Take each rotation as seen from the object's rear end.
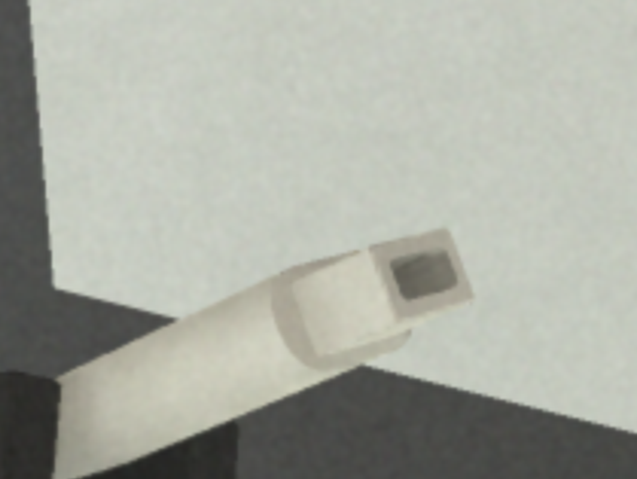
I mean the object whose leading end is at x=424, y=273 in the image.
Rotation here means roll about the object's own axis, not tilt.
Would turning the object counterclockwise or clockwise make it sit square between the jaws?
counterclockwise
